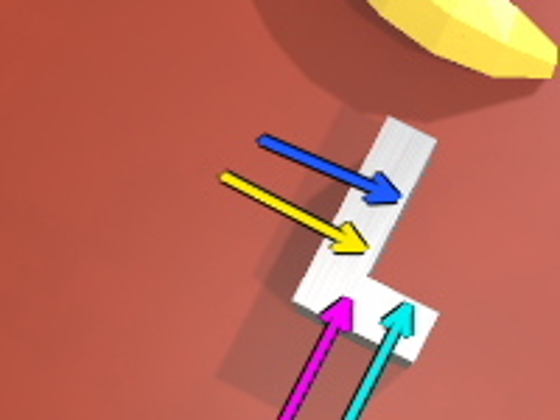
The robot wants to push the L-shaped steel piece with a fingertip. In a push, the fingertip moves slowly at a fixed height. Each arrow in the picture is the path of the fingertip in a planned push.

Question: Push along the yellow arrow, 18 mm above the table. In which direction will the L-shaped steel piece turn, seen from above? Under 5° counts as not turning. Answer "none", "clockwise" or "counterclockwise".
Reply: none
